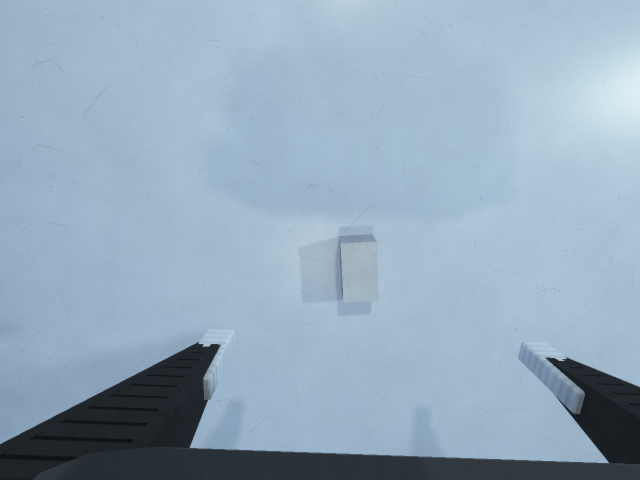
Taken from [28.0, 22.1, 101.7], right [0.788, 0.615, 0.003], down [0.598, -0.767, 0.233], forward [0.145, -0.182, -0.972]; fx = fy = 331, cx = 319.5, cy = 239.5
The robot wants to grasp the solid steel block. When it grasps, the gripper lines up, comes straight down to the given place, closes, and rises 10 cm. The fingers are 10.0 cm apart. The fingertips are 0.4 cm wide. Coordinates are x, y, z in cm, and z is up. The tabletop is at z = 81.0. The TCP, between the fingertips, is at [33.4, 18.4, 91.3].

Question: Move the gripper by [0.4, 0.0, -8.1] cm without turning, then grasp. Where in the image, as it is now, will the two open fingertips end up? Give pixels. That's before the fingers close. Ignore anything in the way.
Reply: [274, 270] and [443, 277]

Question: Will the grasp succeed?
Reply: No

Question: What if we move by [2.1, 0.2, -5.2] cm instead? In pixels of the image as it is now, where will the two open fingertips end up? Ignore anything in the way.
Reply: [296, 305] and [491, 313]

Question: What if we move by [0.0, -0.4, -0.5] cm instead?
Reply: [231, 340] and [503, 351]

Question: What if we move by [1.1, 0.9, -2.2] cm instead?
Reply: [282, 308] and [522, 318]

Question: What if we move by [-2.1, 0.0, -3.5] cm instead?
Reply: [215, 270] and [439, 280]

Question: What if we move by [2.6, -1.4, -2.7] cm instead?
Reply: [279, 361] and [501, 369]

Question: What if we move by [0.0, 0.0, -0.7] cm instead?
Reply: [239, 328] and [507, 339]

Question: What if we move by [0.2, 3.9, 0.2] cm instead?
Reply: [305, 258] and [610, 272]

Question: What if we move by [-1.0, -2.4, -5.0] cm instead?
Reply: [216, 309] and [413, 318]
